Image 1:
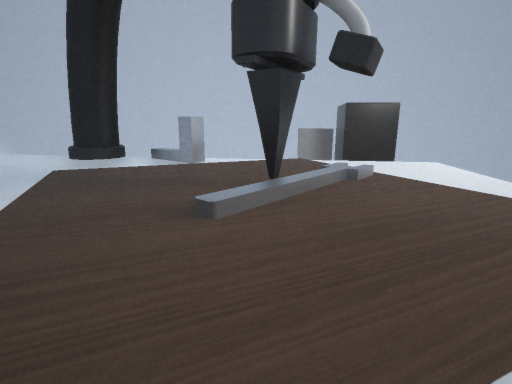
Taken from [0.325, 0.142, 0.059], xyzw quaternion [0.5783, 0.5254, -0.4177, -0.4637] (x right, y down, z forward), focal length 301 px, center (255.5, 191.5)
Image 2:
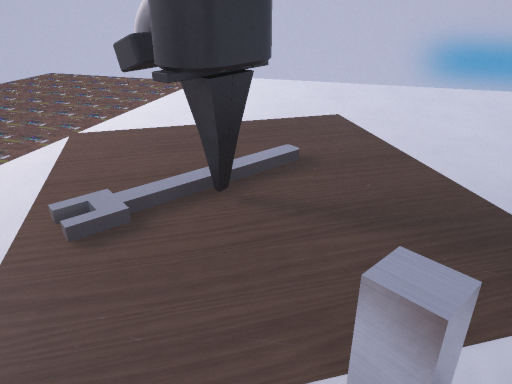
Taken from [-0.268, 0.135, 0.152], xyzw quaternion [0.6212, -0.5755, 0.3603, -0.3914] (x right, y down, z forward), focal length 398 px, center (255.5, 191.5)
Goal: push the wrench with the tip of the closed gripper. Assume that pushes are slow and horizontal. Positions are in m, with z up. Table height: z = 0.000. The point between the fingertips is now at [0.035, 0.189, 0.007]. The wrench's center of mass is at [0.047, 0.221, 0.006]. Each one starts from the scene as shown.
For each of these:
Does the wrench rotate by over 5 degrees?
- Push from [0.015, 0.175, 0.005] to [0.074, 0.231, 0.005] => Yes.
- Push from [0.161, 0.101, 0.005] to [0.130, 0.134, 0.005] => No.
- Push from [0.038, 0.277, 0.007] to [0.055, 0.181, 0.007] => No.
